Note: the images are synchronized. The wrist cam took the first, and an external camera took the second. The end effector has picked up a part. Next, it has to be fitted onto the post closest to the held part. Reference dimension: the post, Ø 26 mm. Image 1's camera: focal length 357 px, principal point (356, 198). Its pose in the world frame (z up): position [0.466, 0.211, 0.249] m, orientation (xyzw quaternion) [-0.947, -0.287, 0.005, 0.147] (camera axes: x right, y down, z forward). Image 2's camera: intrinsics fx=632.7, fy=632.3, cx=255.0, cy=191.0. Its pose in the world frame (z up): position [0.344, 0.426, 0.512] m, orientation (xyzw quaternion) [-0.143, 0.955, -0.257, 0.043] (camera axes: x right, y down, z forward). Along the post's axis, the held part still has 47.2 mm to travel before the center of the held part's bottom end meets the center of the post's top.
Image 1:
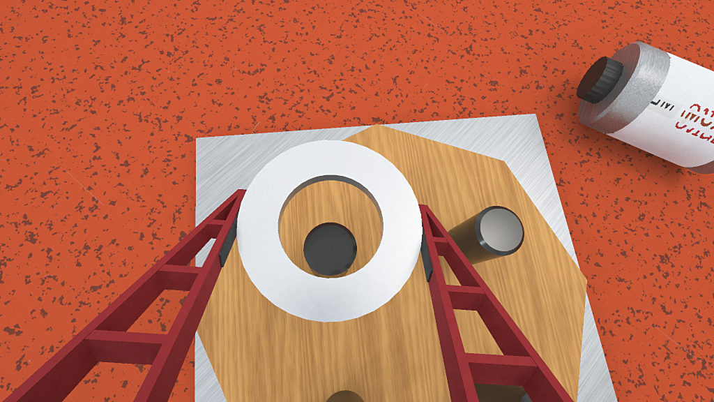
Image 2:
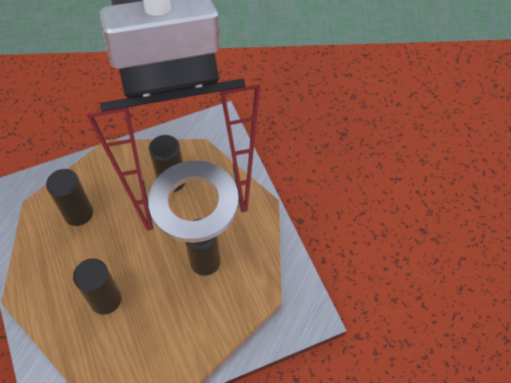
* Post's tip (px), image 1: (330, 247)
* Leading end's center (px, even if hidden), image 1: (331, 227)
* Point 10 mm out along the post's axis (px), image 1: (330, 244)
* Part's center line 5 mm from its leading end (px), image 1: (331, 225)
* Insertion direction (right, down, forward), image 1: [-0.07, 0.28, 0.96]
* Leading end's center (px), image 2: (194, 202)
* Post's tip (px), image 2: (199, 232)
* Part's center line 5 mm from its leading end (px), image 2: (193, 199)
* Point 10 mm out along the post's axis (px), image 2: (198, 226)
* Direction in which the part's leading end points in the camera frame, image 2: [0.01, 0.50, 0.86]
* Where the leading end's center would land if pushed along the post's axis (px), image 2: (199, 232)
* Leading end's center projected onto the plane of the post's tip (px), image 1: (330, 247)
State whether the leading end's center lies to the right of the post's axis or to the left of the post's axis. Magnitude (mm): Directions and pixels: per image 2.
0 mm
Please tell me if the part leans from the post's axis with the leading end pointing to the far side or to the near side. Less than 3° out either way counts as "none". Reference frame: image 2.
none
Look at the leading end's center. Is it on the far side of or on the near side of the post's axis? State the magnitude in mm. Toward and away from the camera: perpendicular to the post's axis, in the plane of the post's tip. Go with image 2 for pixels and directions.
0 mm
